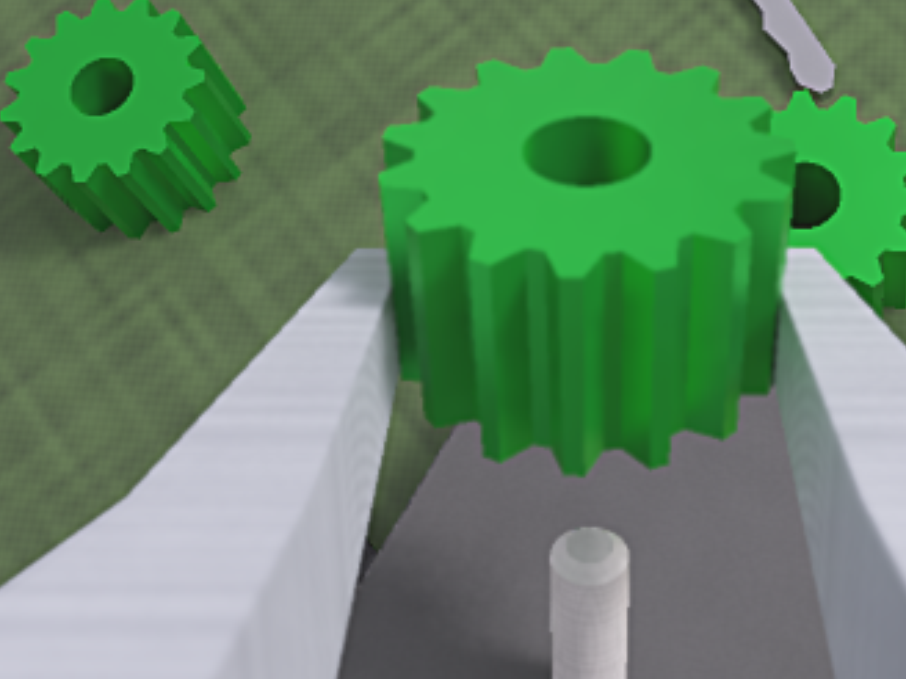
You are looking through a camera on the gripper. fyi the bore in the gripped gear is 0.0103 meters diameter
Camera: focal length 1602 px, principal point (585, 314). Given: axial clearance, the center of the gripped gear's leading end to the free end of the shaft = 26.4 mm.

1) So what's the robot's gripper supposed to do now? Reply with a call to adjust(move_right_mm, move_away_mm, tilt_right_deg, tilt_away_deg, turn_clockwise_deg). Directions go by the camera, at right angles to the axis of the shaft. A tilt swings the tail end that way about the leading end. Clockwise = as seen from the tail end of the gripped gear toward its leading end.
adjust(0.1, 1.0, 0, 0, 0)

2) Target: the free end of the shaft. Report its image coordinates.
(589, 545)

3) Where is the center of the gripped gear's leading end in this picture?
(588, 342)

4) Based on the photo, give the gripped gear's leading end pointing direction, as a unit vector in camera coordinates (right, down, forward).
[0.01, 0.78, 0.63]

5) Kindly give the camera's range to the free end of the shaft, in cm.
15.7 cm

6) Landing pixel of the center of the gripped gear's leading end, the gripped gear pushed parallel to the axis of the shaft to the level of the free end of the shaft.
(588, 553)

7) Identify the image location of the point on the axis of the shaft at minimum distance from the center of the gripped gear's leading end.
(590, 335)
